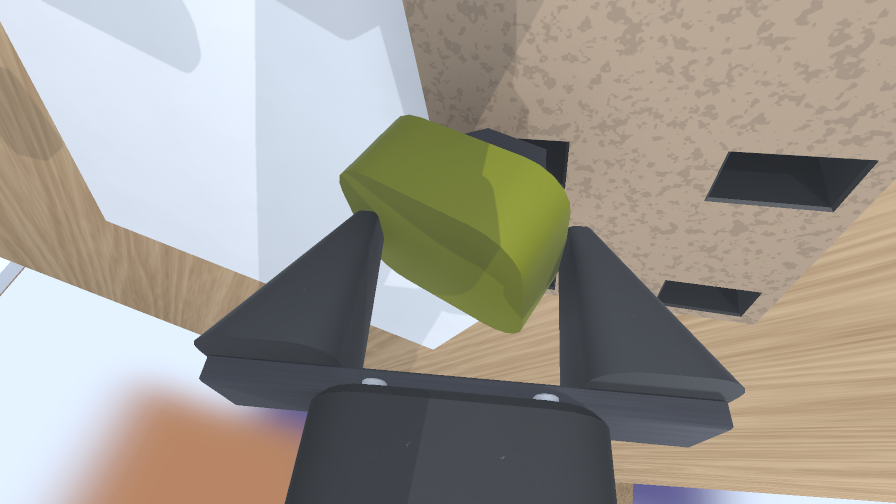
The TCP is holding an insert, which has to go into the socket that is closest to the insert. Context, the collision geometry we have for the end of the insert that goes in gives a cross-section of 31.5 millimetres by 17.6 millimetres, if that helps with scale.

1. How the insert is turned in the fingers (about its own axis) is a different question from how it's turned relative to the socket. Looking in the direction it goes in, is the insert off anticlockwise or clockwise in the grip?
anticlockwise

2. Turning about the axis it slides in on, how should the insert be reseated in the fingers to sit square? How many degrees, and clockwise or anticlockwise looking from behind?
8 degrees clockwise

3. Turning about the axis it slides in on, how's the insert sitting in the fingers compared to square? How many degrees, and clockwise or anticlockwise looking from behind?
8 degrees anticlockwise

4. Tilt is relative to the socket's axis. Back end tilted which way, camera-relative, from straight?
Away from the camera.

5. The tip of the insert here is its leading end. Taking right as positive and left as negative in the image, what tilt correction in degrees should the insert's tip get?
-21°

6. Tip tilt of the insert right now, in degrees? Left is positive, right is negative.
-21°

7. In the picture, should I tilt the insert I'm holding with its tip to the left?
Yes

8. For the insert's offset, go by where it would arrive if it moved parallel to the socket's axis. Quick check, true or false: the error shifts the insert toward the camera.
True
